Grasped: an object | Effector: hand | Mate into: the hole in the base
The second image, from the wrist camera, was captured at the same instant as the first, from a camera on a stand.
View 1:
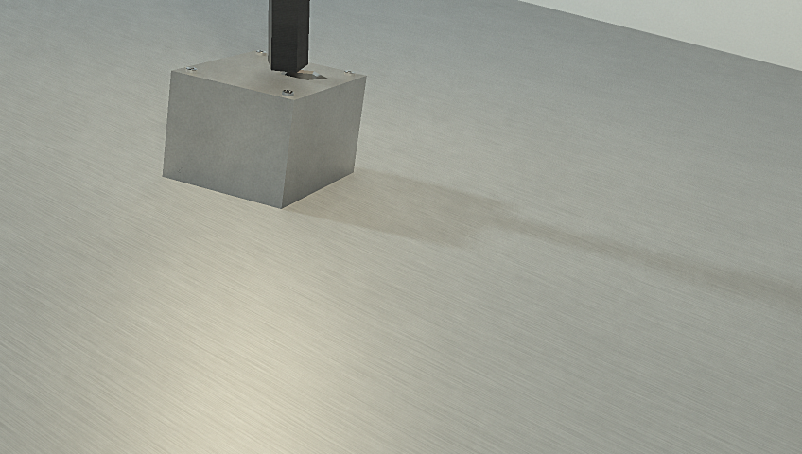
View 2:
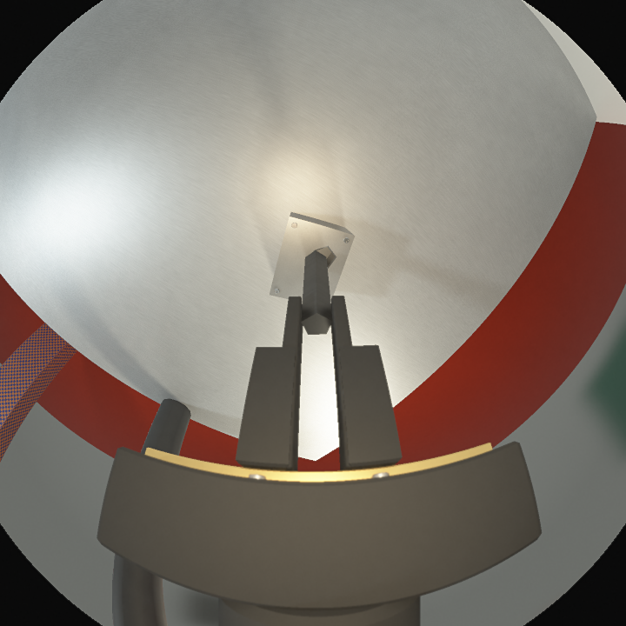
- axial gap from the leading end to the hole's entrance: 3.0 mm
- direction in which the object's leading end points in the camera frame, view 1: [-0.07, 0.87, 0.49]
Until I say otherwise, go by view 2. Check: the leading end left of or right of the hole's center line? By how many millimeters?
6.8 mm left
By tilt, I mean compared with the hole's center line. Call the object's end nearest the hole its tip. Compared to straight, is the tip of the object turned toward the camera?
Yes
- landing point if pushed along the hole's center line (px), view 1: (286, 72)
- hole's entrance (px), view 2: (324, 257)
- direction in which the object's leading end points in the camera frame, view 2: [0.00, -0.65, 0.76]
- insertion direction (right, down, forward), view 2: [-0.06, -0.49, 0.87]
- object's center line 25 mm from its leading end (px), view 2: (316, 277)
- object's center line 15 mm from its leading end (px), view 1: (287, 29)
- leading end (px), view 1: (286, 65)
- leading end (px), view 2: (315, 260)
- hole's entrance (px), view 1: (303, 74)
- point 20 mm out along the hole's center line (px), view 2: (326, 265)
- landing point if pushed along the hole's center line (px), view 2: (315, 259)
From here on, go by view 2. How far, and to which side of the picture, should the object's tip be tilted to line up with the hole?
6.4° to the left
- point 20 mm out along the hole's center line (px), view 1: (308, 25)
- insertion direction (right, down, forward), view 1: [-0.14, 0.94, 0.32]
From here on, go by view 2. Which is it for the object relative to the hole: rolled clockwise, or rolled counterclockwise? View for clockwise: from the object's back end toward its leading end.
counterclockwise
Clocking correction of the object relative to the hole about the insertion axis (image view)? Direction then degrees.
CW 18.3 deg
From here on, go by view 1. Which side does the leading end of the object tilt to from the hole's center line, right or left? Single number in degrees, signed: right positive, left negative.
5.0
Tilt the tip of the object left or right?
Left
